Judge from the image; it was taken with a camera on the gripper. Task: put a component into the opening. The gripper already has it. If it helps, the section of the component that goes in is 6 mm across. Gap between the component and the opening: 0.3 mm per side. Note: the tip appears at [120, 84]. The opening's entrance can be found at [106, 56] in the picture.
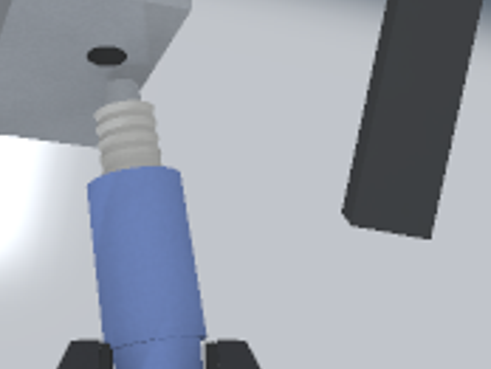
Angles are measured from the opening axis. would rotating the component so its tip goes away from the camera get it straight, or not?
yes
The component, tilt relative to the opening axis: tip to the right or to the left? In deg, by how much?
left, 8°
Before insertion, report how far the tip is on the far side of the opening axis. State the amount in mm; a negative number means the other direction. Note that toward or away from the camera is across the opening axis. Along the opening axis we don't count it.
6
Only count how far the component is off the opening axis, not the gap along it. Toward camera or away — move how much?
6 mm toward the camera.
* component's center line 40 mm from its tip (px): [155, 339]
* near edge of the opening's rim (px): [107, 45]
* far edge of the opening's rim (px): [106, 66]
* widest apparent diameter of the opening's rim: 40 px
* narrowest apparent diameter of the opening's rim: 21 px
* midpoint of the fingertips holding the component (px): [158, 362]
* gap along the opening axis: 2 mm
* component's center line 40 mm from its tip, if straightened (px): [115, 335]
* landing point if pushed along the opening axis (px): [120, 74]
